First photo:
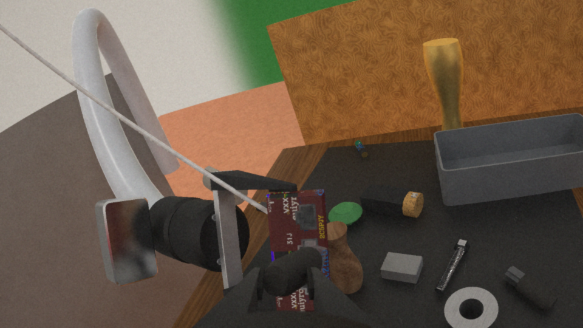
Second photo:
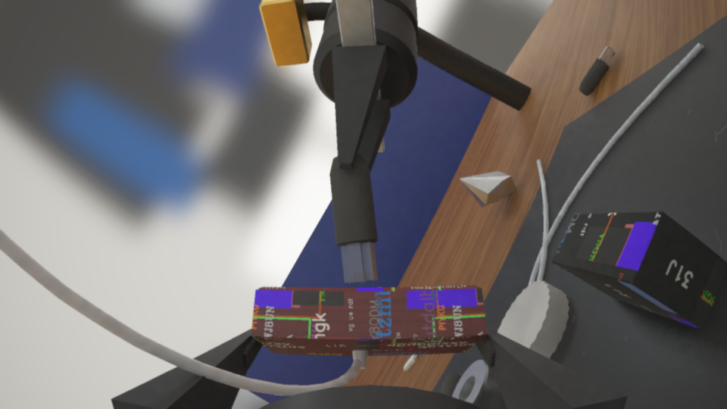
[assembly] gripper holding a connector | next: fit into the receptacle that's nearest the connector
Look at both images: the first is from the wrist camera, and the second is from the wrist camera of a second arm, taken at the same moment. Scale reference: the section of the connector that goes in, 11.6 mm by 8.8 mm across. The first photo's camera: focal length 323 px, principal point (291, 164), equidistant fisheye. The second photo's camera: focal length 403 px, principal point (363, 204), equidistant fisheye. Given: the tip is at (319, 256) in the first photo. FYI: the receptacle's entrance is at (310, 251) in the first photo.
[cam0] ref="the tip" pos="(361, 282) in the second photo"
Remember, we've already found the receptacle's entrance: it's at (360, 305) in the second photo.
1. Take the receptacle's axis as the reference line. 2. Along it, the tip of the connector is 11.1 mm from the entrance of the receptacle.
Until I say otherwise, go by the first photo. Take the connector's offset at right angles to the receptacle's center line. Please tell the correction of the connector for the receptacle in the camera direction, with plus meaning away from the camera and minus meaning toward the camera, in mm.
+0.6 mm
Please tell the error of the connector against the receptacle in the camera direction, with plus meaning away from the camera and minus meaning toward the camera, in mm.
-0.6 mm
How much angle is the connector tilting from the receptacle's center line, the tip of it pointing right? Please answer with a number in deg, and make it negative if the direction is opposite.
19
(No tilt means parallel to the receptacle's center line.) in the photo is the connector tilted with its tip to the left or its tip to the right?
right
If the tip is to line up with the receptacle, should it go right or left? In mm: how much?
5.5 mm left
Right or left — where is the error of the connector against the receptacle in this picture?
Right
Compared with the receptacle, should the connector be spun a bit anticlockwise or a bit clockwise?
anticlockwise
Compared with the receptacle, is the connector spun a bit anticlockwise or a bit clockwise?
clockwise
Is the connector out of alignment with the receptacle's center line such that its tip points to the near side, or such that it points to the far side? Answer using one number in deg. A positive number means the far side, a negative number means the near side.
3
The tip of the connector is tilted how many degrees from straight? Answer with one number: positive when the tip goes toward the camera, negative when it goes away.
-3°
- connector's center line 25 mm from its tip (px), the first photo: (300, 267)
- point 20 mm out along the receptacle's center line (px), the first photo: (308, 262)
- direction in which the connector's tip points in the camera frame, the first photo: [0.42, 0.07, 0.90]
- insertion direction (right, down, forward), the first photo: [0.10, -0.01, 0.99]
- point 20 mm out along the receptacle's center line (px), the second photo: (360, 255)
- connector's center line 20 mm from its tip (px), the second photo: (355, 231)
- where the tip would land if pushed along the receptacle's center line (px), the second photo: (361, 309)
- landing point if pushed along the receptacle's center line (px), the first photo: (320, 250)
